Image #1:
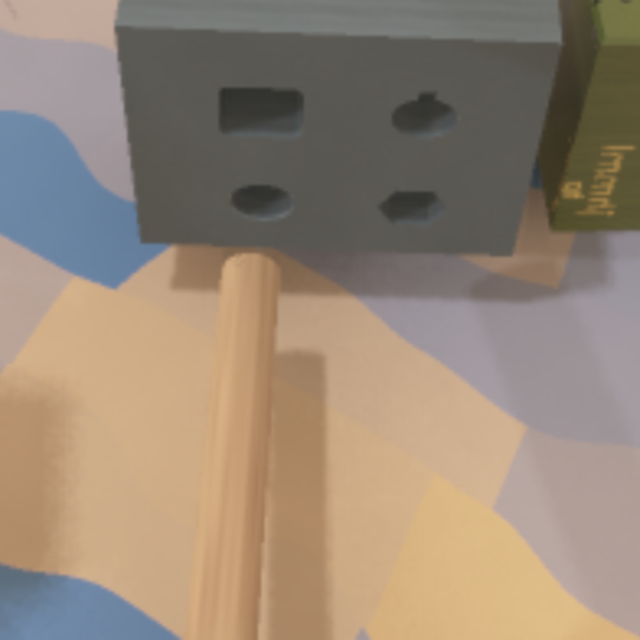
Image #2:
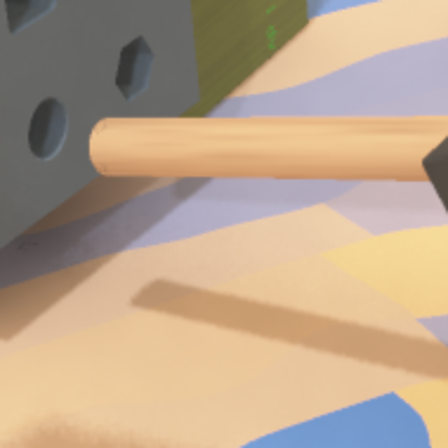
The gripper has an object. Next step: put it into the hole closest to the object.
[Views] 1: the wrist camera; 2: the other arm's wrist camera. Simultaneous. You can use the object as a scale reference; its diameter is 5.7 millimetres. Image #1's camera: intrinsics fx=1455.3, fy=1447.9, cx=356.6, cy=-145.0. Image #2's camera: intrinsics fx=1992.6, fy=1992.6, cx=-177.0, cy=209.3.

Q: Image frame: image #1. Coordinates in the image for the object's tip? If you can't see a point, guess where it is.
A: (251,272)

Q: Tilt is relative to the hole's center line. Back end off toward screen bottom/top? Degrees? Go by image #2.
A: Toward screen top, 9°

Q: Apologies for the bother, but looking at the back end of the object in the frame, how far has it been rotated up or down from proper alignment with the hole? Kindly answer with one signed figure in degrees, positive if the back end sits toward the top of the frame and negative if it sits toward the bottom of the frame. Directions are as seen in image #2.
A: +9°

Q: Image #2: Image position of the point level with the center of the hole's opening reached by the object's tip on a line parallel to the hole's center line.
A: (45,133)

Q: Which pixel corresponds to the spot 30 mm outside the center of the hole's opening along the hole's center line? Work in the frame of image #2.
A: (308,183)

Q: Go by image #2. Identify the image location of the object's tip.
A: (107,146)

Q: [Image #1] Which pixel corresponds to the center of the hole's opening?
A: (261,202)

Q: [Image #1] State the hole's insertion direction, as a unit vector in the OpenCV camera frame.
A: [0.01, -0.71, 0.71]

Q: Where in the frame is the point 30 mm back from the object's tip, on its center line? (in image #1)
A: (227,565)

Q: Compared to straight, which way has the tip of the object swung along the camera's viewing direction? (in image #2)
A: Away from the camera

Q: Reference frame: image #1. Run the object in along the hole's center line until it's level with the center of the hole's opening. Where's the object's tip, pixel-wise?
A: (256,204)

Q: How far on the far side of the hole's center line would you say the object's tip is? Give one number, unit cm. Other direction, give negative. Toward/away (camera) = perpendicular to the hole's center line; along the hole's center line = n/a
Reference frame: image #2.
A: -0.03

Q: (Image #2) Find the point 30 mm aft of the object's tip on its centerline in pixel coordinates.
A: (374,148)

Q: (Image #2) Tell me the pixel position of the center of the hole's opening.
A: (48,128)

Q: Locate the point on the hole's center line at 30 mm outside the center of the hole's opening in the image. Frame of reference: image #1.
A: (240,502)
